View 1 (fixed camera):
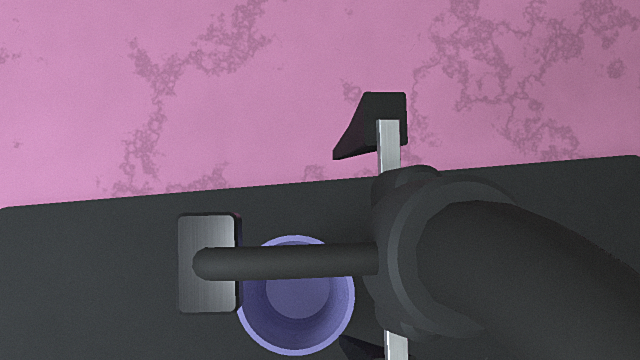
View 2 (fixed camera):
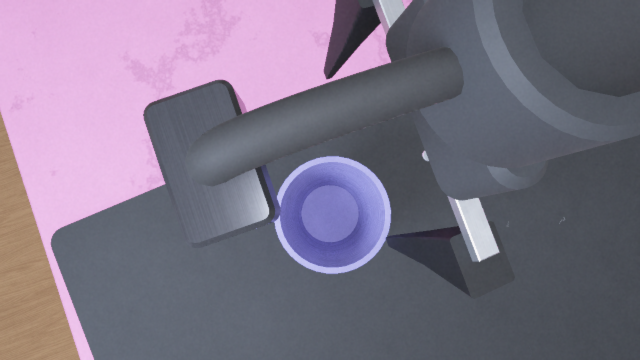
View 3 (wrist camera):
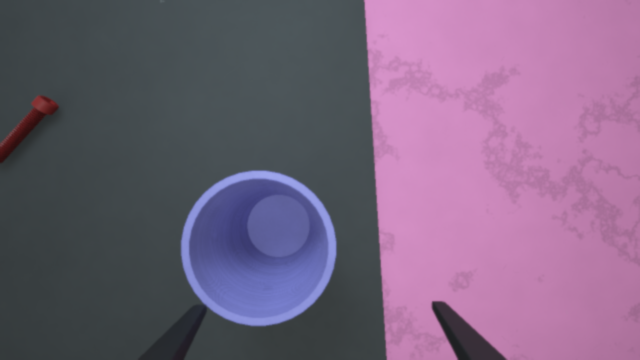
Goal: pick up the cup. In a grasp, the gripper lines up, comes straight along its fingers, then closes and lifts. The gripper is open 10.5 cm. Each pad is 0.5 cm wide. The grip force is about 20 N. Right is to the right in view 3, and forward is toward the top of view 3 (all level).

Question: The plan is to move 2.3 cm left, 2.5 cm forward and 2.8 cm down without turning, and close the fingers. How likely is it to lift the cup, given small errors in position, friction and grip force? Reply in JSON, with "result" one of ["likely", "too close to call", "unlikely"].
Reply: {"result": "likely"}

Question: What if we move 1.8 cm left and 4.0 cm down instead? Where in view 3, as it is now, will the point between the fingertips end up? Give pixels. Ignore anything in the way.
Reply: [289, 277]

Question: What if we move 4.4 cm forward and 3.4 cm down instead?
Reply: [319, 206]

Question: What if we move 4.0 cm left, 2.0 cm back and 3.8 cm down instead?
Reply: [252, 312]
